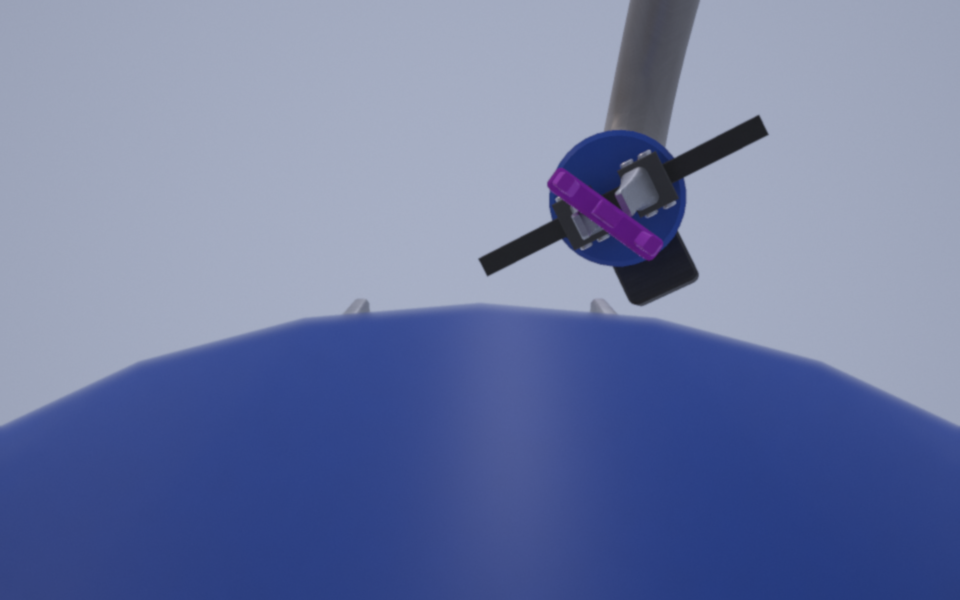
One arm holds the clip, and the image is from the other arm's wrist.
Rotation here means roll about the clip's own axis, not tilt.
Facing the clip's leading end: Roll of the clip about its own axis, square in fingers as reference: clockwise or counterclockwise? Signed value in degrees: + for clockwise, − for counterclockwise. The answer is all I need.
-27
